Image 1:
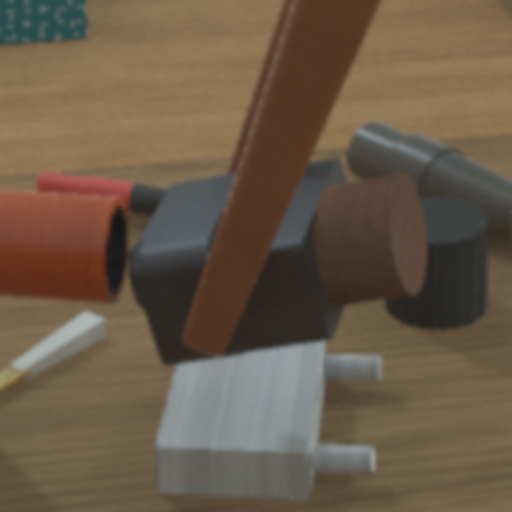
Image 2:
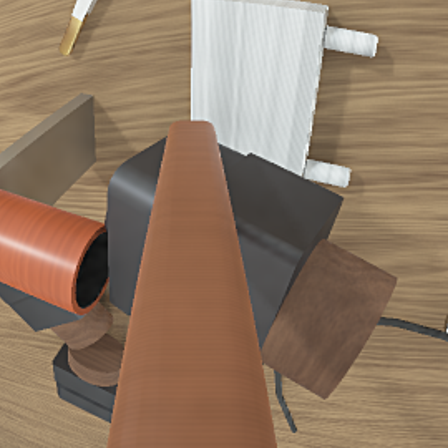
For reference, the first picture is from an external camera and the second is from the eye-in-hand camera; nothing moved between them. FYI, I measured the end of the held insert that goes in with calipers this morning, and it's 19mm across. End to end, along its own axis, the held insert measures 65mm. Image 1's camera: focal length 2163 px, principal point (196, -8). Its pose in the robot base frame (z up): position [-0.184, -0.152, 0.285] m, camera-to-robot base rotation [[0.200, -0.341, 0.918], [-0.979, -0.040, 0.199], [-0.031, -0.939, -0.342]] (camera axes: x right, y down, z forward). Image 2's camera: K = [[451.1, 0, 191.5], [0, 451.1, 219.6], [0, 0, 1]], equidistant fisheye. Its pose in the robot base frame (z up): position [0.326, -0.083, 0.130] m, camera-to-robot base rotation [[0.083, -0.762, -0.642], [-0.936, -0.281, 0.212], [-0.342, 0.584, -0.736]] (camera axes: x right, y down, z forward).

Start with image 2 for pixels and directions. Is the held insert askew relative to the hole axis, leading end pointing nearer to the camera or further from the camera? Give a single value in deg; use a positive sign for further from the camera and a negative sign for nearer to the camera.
9

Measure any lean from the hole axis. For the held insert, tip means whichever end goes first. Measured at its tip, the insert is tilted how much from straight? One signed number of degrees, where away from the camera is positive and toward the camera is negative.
+9°

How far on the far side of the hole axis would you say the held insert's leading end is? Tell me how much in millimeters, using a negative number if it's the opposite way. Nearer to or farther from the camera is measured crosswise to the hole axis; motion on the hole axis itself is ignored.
0.1

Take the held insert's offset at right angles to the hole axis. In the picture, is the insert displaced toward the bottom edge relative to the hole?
No

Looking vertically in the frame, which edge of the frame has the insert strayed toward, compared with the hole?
The top edge
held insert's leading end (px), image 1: (141, 277)
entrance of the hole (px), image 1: (116, 250)
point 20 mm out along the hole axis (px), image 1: (203, 256)
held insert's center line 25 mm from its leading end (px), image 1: (241, 260)
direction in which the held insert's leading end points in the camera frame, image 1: [-0.93, 0.19, 0.31]
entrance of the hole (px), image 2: (95, 270)
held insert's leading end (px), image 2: (125, 208)
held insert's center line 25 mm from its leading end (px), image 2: (207, 255)
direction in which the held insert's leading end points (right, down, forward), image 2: [-0.81, -0.45, 0.37]
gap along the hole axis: 2.4 mm
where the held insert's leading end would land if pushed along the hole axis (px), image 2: (117, 205)
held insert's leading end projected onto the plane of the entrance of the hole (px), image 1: (131, 276)

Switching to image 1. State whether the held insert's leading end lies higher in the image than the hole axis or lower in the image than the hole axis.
lower

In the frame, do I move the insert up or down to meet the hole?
up
